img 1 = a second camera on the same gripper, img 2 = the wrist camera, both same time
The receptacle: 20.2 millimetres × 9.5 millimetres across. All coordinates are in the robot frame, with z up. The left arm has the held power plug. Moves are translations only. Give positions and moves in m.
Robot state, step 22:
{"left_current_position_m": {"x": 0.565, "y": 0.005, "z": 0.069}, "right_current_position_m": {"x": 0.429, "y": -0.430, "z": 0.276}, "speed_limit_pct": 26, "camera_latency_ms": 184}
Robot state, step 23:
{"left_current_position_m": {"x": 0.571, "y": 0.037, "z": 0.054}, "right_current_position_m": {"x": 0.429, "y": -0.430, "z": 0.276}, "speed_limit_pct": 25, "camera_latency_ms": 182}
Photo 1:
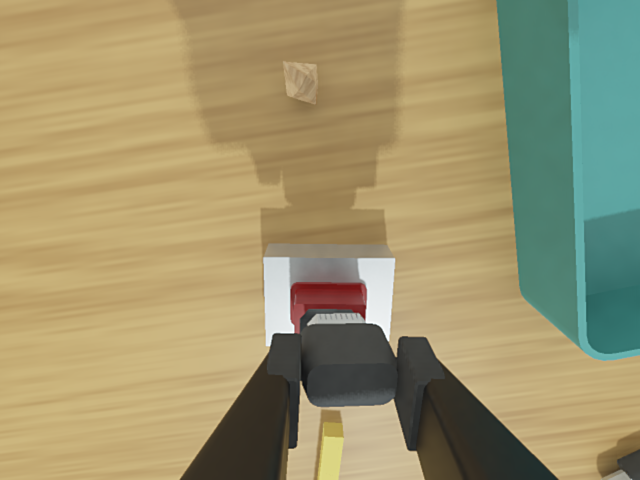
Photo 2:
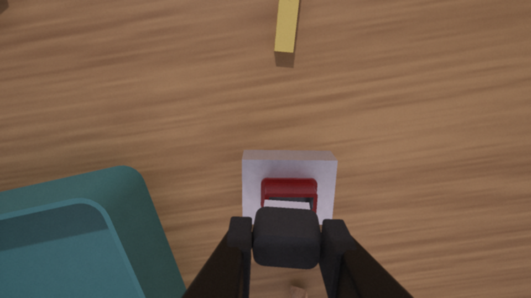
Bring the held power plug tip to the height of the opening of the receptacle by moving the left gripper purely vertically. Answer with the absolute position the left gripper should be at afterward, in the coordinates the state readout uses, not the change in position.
{"x": 0.571, "y": 0.037, "z": 0.051}
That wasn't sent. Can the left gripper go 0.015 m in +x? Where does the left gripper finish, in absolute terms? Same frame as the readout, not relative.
{"x": 0.586, "y": 0.037, "z": 0.054}
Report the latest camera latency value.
182 ms
